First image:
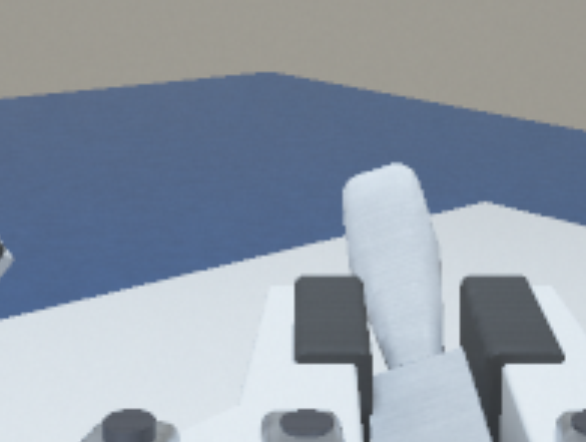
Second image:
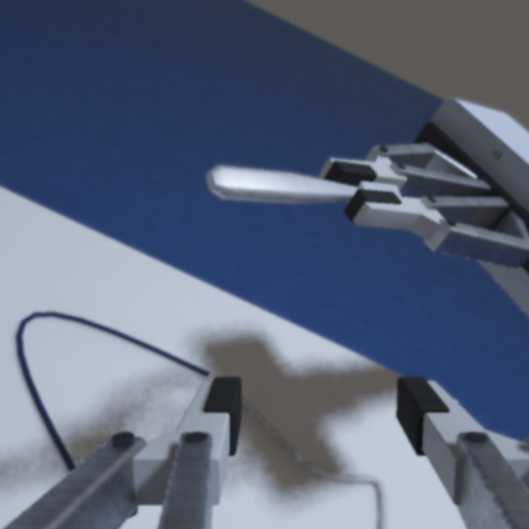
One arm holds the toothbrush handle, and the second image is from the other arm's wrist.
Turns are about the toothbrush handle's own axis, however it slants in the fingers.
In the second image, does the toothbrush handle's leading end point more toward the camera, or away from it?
toward
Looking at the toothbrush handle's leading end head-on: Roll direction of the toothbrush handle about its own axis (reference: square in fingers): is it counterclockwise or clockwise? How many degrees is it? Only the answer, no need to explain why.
clockwise, 19 degrees
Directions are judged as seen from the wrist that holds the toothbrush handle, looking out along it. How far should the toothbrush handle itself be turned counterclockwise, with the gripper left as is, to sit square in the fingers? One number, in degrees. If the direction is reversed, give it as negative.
-19
